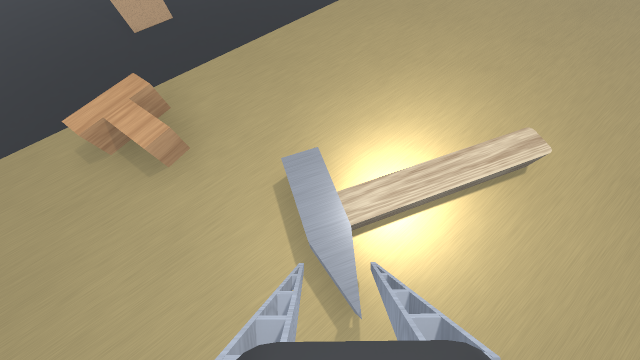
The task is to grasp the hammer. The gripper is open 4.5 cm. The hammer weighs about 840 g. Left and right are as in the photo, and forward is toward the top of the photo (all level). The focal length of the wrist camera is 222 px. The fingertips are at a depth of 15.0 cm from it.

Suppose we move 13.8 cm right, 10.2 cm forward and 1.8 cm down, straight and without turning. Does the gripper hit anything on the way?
Yes.

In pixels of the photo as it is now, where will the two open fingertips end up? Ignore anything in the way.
(456, 151) and (504, 151)

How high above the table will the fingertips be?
0.7 cm

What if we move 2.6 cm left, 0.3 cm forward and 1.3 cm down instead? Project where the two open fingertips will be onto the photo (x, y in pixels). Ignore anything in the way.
(270, 263) and (331, 262)
